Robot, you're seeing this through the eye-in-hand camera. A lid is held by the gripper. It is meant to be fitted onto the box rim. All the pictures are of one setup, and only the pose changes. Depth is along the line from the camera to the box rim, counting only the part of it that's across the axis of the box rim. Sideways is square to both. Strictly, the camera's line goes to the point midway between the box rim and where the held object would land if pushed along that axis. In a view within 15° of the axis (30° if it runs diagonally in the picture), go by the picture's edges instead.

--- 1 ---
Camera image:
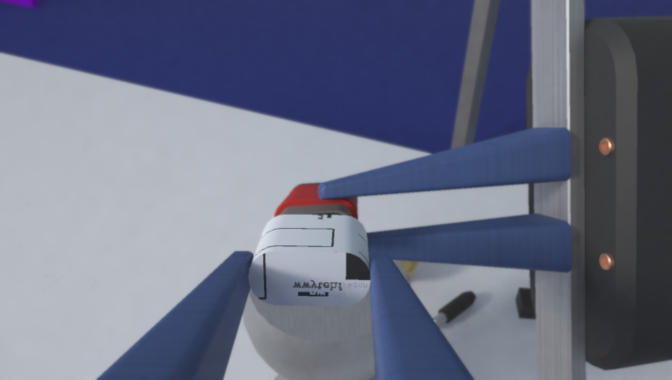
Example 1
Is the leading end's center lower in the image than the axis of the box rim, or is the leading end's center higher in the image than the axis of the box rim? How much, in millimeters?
1 mm higher

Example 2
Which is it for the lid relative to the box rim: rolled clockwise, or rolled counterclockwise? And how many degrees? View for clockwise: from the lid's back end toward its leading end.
4.1° clockwise
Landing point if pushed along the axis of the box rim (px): (319, 225)
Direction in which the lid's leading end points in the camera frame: [0.01, -0.31, 0.95]

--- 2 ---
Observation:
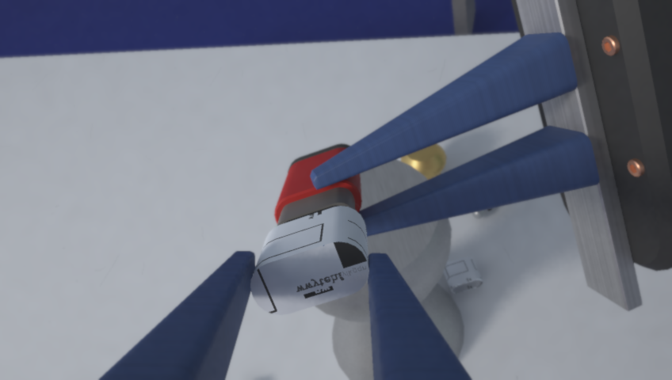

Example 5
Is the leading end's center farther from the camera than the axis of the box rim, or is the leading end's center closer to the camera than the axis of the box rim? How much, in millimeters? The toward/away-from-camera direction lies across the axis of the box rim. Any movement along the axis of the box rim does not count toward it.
0 mm

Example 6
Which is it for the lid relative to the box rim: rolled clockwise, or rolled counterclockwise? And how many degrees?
0.0°
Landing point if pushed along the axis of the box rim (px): (317, 225)
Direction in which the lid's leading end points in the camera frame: [0.02, -0.31, 0.95]

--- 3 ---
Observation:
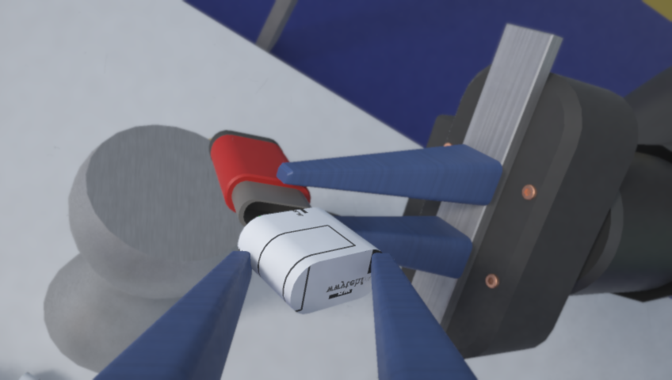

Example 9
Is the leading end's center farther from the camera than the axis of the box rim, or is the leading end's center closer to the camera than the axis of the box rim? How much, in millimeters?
3 mm closer

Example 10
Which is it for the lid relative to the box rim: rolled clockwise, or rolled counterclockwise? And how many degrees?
7.4° counterclockwise
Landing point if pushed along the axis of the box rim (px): (272, 207)
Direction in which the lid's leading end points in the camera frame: [-0.61, -0.40, 0.69]

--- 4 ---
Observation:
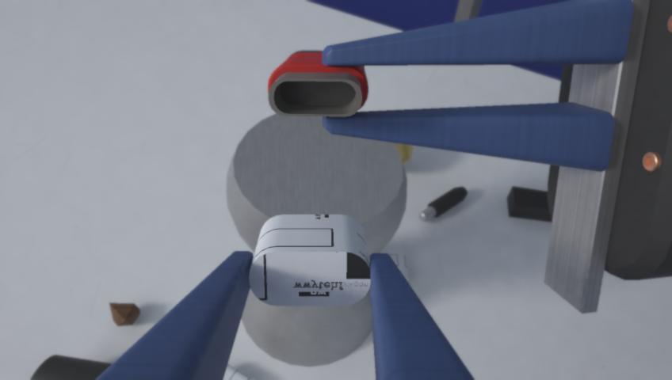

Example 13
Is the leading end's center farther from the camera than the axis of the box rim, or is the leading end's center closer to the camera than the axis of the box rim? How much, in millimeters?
34 mm farther

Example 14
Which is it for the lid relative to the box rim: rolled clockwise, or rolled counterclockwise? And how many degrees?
0.0°
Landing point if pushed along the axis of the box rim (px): (312, 236)
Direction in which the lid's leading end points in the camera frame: [-0.02, -0.31, 0.95]

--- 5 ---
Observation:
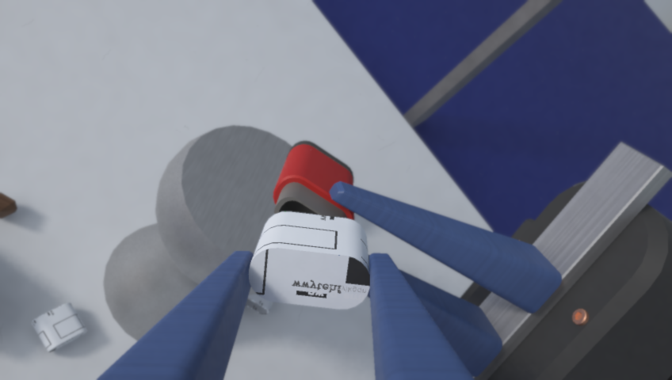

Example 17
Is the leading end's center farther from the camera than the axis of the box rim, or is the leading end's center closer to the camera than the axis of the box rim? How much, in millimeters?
2 mm closer

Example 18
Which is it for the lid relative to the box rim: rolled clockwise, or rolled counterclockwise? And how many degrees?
27.4° counterclockwise
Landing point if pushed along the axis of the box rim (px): (317, 221)
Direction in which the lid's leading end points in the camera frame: [0.01, -0.31, 0.95]

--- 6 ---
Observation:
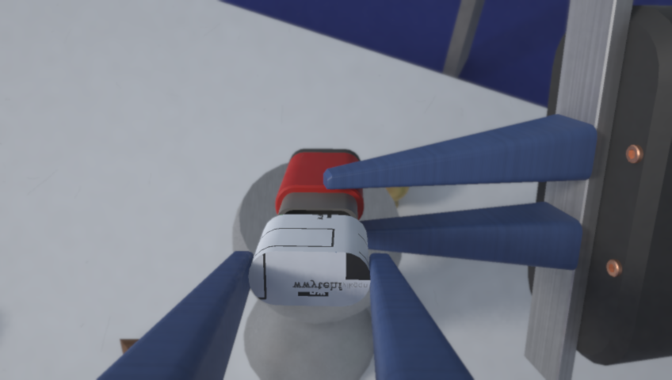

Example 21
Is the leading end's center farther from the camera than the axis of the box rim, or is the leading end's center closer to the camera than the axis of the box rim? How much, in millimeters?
0 mm

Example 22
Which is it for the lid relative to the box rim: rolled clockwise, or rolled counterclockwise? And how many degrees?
0.0°
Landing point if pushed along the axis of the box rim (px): (317, 223)
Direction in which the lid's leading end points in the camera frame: [0.01, -0.31, 0.95]

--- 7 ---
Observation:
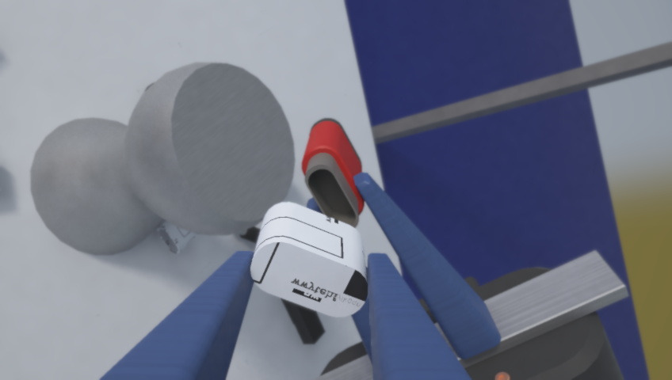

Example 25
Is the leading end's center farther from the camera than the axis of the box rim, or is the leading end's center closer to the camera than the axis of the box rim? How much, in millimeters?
3 mm farther

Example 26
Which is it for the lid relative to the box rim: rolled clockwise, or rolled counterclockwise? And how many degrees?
37.3° counterclockwise
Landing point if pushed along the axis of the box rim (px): (317, 208)
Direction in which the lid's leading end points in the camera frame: [-0.01, -0.36, 0.93]

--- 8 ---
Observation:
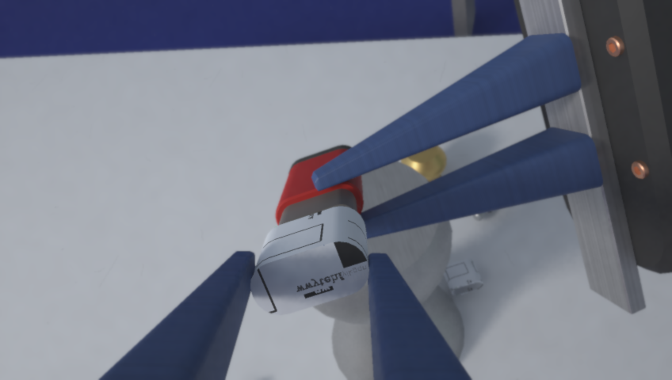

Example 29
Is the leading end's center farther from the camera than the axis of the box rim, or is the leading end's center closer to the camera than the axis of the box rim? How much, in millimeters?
0 mm

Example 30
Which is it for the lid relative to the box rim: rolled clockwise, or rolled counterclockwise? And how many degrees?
0.0°
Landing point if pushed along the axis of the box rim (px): (316, 227)
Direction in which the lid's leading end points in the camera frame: [0.02, -0.31, 0.95]
